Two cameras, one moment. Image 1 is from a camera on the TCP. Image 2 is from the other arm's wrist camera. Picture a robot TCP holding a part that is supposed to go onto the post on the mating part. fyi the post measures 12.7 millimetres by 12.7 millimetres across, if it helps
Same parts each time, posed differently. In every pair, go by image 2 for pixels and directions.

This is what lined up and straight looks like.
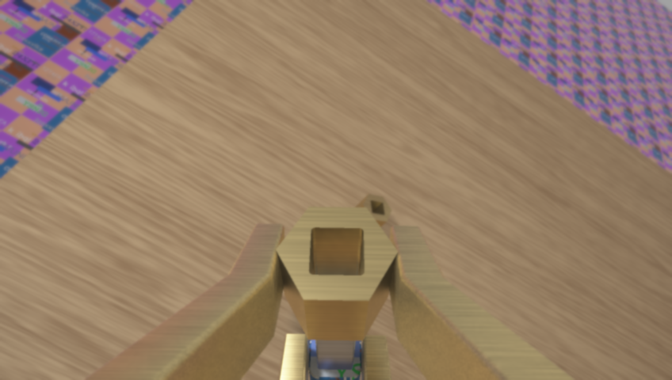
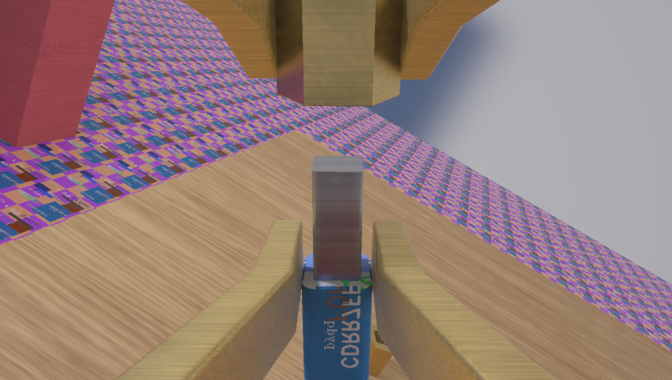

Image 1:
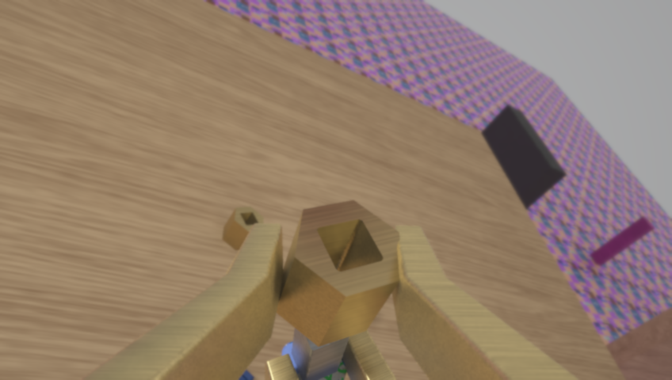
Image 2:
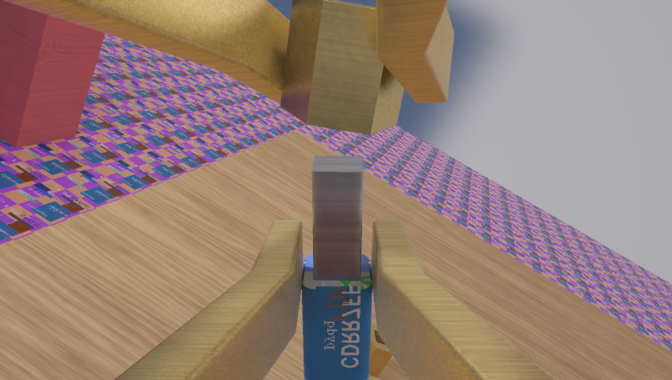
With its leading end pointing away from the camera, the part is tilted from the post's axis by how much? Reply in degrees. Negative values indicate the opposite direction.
0.3
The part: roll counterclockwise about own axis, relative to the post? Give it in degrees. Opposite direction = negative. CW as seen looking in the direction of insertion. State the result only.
-0.4
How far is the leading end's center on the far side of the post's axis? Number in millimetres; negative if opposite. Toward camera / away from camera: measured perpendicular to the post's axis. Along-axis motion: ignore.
2.7
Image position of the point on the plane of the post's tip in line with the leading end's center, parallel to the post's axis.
[338, 160]
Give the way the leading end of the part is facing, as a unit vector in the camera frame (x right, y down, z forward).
[-0.16, 0.91, 0.38]
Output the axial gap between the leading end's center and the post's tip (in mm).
11.4 mm

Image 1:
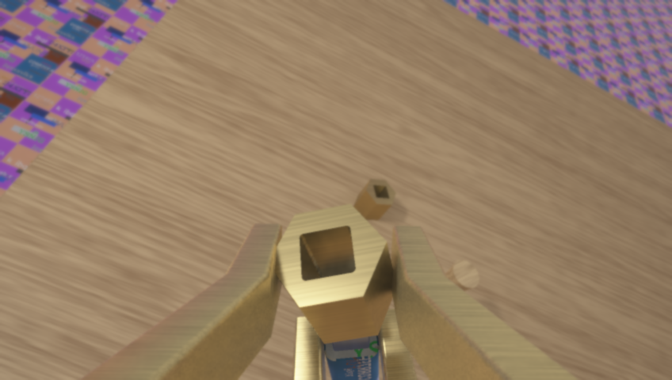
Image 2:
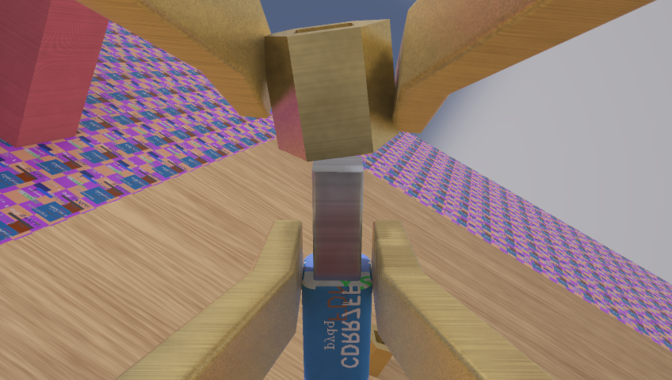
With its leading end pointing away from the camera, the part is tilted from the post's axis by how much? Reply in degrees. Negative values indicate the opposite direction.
0.1
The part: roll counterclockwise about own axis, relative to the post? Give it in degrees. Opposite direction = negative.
1.5
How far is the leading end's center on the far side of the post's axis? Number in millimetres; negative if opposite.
-3.1
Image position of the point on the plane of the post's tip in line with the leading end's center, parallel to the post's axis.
[338, 167]
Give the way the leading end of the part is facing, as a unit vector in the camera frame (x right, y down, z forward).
[0.12, 0.92, 0.38]
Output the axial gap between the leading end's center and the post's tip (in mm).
6.6 mm
